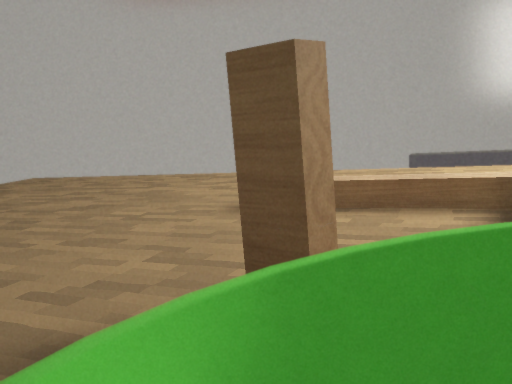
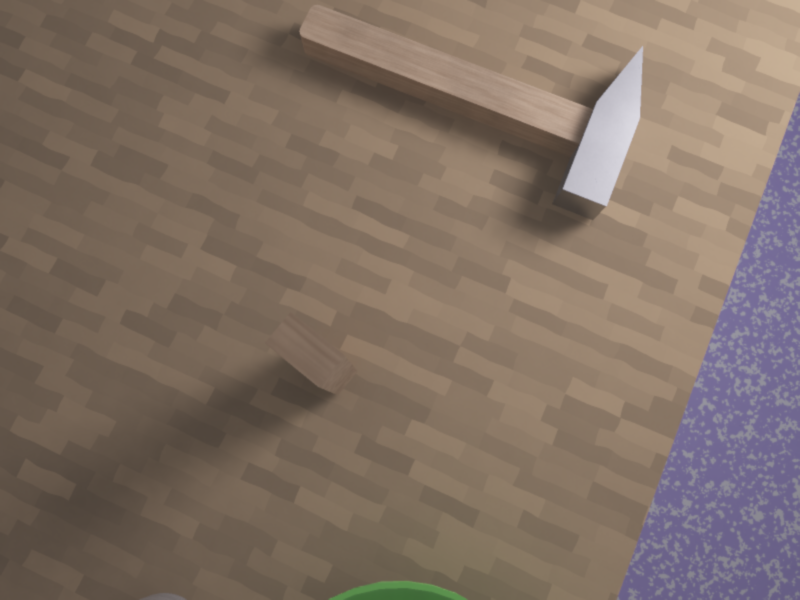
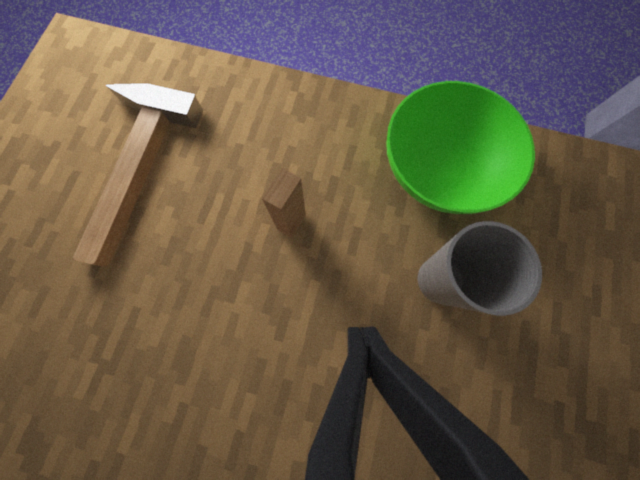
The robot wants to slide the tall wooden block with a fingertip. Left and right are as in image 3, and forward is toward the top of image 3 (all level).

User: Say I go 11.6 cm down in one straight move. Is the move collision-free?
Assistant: Yes
